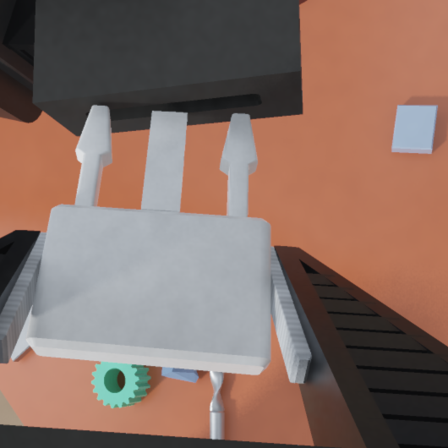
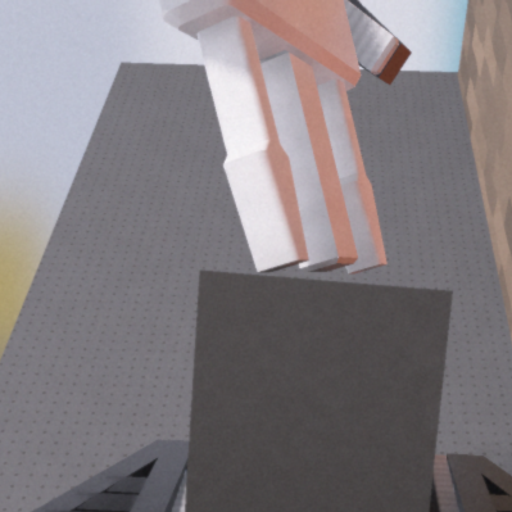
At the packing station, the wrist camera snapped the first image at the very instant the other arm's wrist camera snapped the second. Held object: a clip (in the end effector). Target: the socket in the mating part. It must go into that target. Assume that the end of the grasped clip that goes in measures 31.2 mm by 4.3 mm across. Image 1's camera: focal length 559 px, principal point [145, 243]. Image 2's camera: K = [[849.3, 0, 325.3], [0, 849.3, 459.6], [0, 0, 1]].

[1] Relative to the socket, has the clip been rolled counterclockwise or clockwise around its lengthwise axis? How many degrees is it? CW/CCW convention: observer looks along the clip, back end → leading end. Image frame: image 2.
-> Clockwise, 14°

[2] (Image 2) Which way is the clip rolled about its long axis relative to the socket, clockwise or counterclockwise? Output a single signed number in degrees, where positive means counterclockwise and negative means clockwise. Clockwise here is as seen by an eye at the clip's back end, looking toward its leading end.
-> -14

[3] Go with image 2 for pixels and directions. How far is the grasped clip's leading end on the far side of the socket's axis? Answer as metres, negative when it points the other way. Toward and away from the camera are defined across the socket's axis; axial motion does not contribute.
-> 0.0006

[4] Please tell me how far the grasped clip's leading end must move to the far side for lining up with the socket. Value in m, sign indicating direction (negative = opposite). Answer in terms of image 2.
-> -0.0006

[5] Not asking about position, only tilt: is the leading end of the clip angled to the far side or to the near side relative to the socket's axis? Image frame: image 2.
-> Near side

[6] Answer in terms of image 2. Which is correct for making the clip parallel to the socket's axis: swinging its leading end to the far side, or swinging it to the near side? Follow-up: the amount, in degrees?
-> Far side, 2°

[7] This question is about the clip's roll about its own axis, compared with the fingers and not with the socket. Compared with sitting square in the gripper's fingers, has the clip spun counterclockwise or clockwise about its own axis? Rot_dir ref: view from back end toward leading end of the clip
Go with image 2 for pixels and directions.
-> Counterclockwise

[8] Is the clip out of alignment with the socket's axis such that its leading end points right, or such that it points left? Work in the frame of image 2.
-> Right

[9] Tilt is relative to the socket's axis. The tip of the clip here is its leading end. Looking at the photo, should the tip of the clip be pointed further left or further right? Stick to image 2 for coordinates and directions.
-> It should be pointed further left.

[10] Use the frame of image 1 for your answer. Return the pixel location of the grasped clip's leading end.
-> [169, 117]

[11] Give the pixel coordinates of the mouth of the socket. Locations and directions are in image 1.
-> [171, 108]

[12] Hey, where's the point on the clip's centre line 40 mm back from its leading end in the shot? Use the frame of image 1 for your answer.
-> [149, 331]

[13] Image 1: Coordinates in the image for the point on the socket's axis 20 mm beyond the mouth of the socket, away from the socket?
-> [171, 215]

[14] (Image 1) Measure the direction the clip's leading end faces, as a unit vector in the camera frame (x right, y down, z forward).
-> [0.10, -0.89, 0.44]

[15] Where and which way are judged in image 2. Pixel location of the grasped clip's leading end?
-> [330, 267]

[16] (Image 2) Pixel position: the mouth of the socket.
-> [350, 293]

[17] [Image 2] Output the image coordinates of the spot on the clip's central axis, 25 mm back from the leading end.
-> [270, 20]

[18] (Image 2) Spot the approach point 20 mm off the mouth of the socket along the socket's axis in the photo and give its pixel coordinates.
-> [368, 89]

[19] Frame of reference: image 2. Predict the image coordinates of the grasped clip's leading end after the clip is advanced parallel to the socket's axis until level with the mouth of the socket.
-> [328, 292]

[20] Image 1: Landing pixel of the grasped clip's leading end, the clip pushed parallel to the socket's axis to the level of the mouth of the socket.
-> [169, 104]
